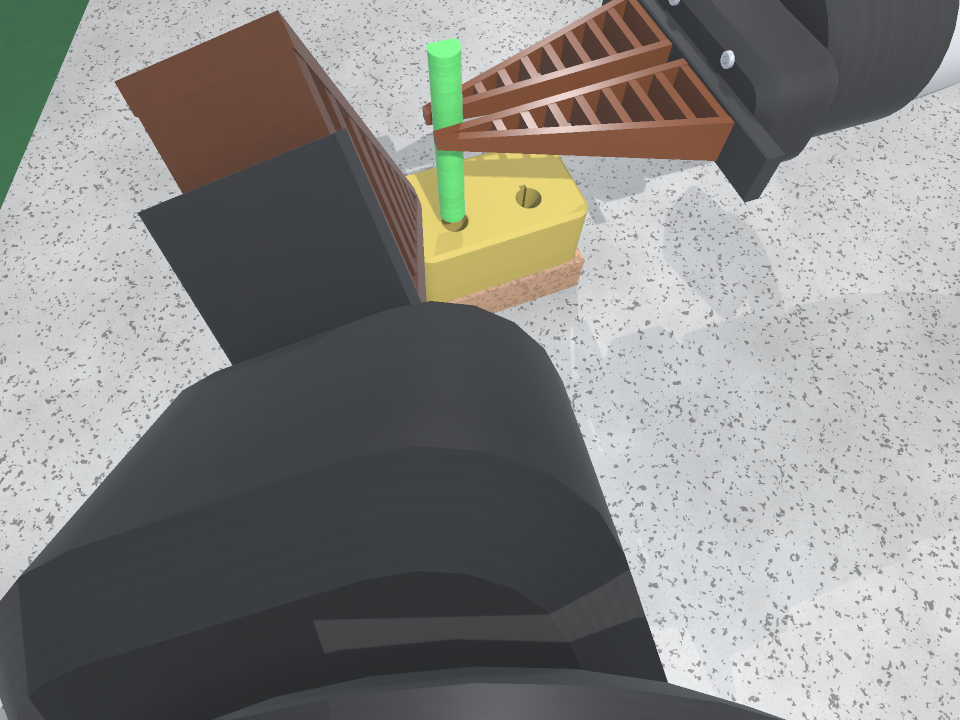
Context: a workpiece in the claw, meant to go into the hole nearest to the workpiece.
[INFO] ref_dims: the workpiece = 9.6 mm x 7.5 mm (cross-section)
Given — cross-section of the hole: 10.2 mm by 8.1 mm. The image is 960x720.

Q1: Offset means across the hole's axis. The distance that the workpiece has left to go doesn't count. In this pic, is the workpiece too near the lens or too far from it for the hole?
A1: Too near

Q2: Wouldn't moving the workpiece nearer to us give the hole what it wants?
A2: No

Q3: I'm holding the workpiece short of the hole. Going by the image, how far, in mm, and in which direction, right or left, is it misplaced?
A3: 0.9 mm, left

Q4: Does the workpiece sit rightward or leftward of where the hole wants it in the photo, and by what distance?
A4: Leftward, 0.9 mm

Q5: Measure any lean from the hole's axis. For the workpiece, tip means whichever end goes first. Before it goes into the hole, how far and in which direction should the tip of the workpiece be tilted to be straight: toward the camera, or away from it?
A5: 3° away from the camera

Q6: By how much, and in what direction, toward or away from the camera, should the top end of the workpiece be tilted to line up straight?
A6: 3° toward the camera
